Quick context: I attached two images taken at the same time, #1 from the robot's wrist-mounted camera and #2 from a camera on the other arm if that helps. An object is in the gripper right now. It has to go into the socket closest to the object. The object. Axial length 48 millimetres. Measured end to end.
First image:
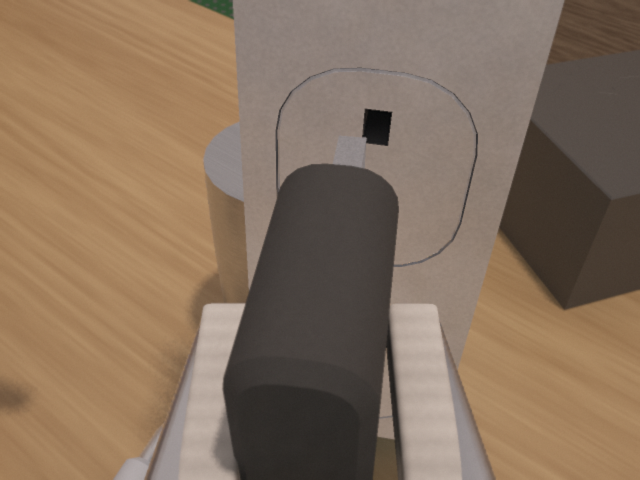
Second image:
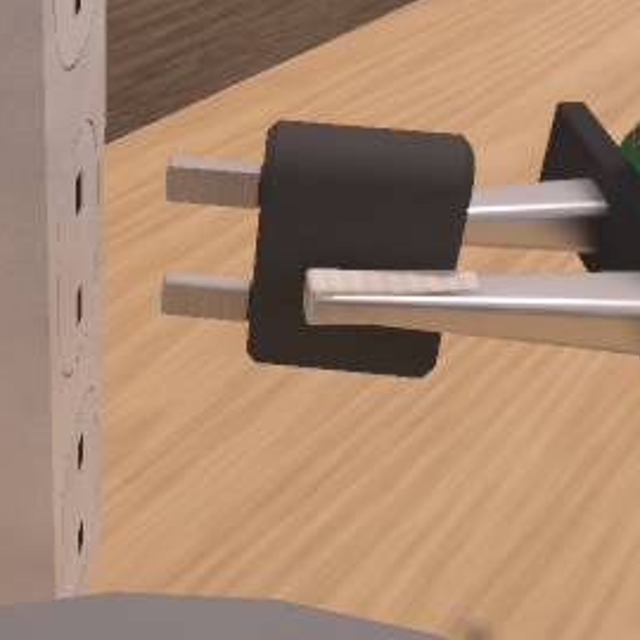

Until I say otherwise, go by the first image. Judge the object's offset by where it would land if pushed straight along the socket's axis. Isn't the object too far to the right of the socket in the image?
No
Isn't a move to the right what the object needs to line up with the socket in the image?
Yes
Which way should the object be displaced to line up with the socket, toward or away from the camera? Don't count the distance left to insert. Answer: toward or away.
away
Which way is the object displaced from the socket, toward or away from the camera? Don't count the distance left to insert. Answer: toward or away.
toward
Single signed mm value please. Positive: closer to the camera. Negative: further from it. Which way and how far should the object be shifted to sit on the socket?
-5.1
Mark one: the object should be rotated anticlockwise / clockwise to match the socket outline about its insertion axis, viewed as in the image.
clockwise
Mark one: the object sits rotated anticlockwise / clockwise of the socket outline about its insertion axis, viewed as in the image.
anticlockwise
